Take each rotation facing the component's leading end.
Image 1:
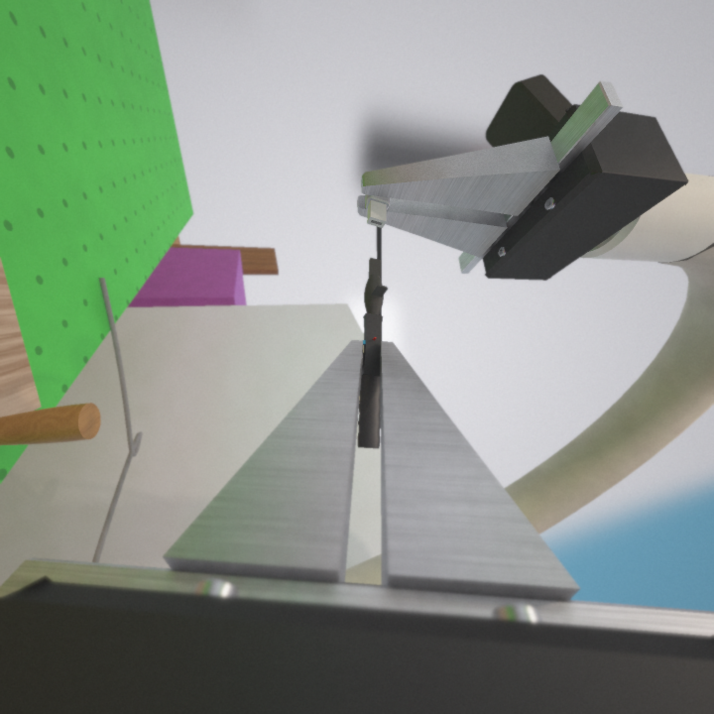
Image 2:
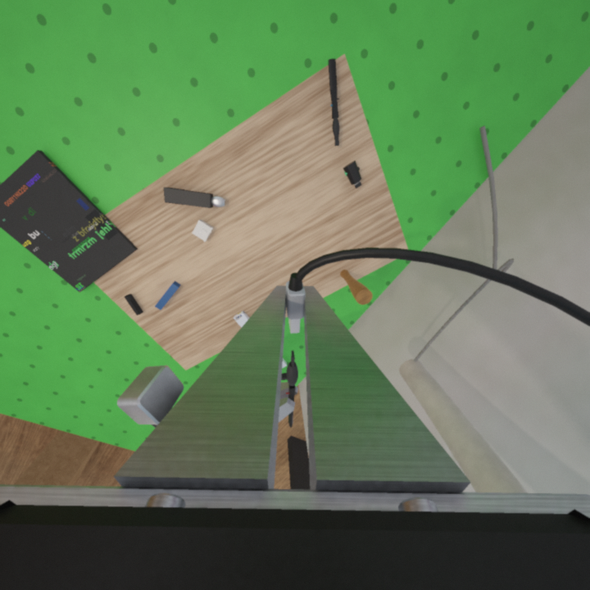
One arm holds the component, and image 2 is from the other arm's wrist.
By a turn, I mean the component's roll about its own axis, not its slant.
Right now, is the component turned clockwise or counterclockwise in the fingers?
counterclockwise

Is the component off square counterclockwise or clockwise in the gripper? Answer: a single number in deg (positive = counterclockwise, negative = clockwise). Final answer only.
+19
